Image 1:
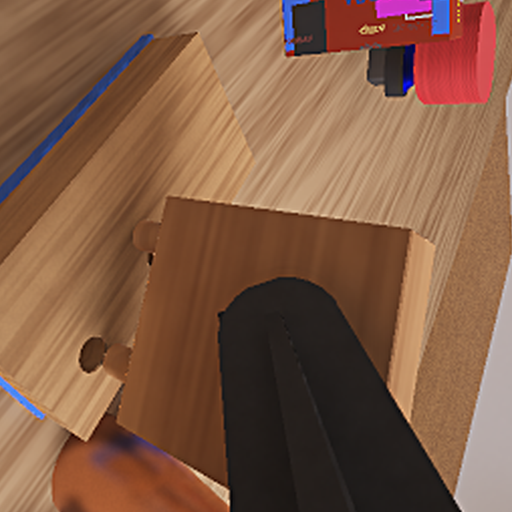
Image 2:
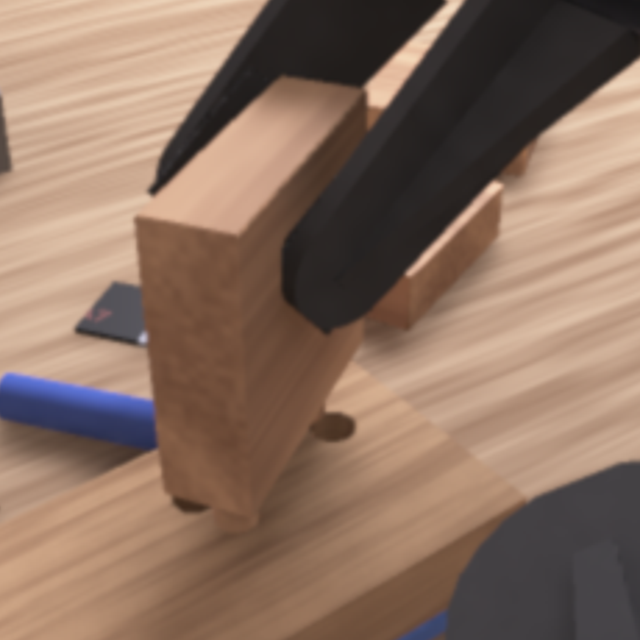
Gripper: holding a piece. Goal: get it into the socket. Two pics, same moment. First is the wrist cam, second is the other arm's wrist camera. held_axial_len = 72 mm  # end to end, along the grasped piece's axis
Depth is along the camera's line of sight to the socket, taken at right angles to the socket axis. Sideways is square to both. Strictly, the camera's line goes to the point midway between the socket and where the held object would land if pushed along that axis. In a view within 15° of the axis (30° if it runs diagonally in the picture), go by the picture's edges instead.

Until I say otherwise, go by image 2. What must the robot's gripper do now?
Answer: Roll the piece 31 degrees clockwise, as seen from its tail end. Move the piece 1 mm left and 3 mm farther from the camera. Then push it straight in.
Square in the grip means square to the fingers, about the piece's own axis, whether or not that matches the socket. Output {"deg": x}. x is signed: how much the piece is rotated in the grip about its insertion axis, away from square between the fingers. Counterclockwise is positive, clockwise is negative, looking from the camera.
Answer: {"deg": 31}
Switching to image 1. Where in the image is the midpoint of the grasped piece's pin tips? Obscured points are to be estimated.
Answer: [127, 295]
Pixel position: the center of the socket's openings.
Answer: [128, 301]
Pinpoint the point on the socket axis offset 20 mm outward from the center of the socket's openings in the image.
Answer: [182, 319]
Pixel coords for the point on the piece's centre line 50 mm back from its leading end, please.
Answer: [291, 351]
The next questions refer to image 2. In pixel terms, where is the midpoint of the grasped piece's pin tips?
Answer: [272, 463]
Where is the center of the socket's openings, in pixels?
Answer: [265, 460]
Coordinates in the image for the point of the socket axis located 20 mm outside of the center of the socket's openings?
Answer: [262, 384]
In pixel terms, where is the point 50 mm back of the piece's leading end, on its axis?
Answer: [264, 255]
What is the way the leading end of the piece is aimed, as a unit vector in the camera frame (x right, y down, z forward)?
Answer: [-0.02, 0.78, 0.63]
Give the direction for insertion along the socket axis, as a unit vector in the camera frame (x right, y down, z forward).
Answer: [-0.02, 0.77, 0.64]
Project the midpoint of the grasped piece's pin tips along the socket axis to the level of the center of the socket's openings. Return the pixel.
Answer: [272, 468]
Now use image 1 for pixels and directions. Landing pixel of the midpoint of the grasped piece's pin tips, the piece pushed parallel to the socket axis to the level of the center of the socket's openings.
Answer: [124, 294]
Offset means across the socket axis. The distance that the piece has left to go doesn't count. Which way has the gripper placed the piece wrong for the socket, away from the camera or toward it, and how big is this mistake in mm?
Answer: Toward the camera, 3 mm.
